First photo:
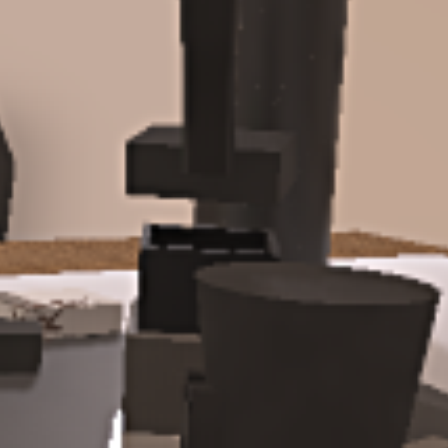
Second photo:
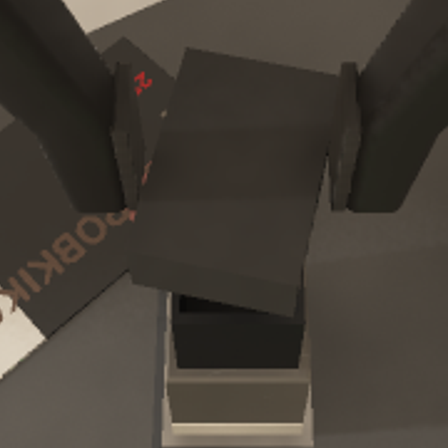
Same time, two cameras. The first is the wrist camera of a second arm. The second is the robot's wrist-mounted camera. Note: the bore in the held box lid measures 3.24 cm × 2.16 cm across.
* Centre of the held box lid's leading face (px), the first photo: [212, 189]
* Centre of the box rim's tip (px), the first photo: [209, 238]
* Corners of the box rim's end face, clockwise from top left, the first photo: [143, 222], [274, 230], [279, 255], [139, 246]
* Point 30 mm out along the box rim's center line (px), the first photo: [218, 110]
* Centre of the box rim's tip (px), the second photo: [238, 234]
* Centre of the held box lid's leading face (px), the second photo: [238, 198]
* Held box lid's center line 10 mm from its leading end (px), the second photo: [238, 166]
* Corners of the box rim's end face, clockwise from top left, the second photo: [176, 153], [299, 153], [305, 323], [170, 323]
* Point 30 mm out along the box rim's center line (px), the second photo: [238, 131]
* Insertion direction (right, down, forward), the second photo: [0.00, 0.48, 0.88]
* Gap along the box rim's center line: 11.8 mm
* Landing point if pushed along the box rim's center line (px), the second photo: [238, 234]
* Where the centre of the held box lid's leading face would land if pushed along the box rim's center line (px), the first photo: [209, 238]
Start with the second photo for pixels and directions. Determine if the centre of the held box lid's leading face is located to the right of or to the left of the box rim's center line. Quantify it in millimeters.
0.0 mm
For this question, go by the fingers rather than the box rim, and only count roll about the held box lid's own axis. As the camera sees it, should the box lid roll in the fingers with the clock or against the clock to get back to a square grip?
against the clock
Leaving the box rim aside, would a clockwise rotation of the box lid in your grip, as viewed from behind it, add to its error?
Yes
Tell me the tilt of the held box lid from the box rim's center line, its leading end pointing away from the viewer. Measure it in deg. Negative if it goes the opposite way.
3
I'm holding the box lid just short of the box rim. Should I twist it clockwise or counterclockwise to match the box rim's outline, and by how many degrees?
Counterclockwise, 13 degrees.
